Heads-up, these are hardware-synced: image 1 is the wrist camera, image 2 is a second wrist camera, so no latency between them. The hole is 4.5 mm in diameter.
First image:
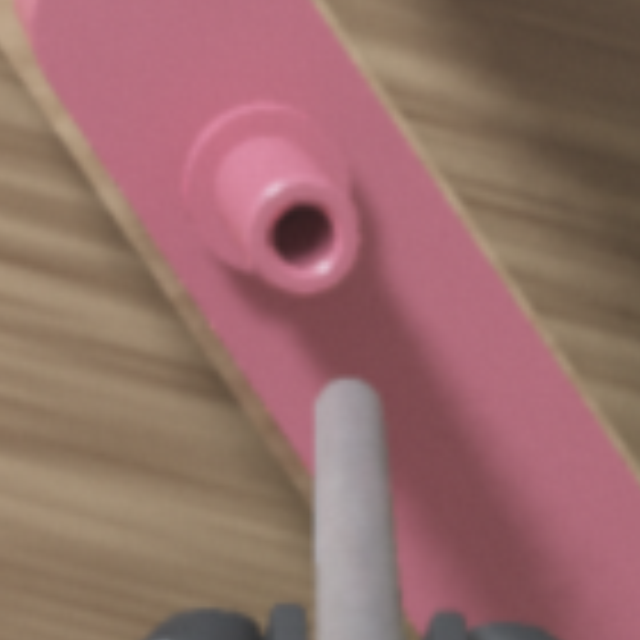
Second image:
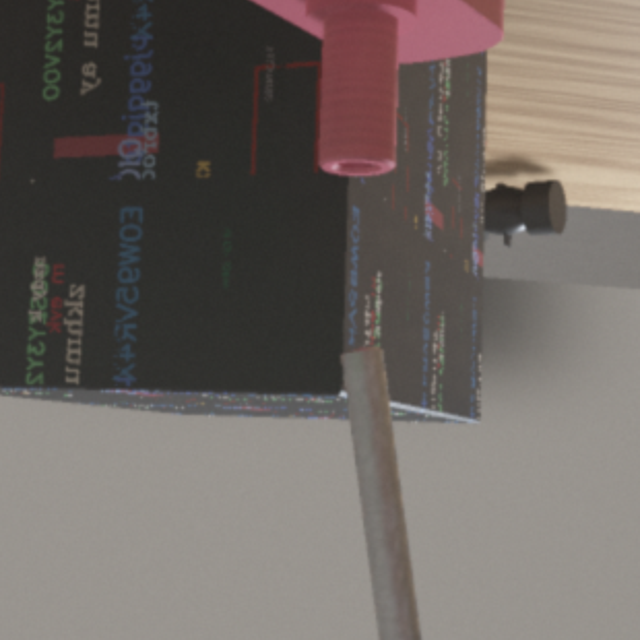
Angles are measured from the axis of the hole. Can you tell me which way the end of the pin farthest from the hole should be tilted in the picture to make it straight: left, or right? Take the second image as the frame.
Left
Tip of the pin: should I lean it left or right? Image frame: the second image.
Right.
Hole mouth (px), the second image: (356, 167)
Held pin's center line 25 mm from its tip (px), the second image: (395, 599)
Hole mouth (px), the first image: (304, 237)
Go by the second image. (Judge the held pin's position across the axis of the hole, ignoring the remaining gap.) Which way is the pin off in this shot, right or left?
It's off to the right.
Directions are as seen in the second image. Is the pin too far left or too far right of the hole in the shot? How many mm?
Right, 1 mm
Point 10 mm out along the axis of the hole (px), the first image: (329, 270)
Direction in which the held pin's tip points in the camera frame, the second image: [-0.12, -0.99, 0.12]
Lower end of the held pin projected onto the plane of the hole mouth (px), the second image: (367, 154)
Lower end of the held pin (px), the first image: (349, 412)
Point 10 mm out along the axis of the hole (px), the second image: (353, 259)
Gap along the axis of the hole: 20 mm
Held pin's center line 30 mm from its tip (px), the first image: (358, 575)
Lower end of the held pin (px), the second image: (361, 349)
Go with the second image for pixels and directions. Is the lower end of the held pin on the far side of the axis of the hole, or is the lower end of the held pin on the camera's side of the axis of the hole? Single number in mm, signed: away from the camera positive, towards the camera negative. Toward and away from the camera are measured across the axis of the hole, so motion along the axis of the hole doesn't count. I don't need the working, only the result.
-6
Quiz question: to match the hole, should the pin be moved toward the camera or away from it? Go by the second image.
Away from it
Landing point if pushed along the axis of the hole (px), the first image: (297, 331)
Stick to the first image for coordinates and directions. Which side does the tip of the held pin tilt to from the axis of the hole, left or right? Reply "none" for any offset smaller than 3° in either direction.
Right
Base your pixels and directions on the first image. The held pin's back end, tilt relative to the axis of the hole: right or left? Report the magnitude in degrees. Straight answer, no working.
Left, 9°
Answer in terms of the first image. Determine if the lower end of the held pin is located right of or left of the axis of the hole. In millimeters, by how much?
Left, 1 mm
